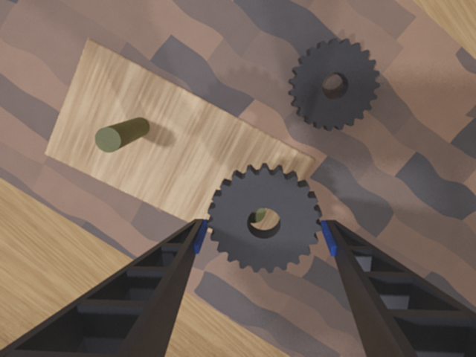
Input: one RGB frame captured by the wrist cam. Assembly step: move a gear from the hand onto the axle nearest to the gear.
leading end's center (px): (263, 215)
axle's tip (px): (253, 212)
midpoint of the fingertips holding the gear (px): (263, 223)
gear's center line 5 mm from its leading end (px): (263, 220)
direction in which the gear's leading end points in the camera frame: [0.08, -0.30, 0.95]
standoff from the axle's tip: 3.5 mm
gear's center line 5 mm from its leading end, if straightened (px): (264, 220)
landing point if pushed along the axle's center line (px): (262, 212)
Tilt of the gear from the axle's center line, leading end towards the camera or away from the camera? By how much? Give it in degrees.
towards, 1°
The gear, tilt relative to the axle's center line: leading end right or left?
right
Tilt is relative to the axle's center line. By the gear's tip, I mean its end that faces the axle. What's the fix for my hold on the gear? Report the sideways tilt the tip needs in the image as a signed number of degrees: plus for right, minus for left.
-6°
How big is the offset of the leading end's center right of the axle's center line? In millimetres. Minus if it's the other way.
4.0
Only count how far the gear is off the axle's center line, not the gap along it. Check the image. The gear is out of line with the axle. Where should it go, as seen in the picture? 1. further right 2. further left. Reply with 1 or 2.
2
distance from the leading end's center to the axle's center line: 4.1 mm
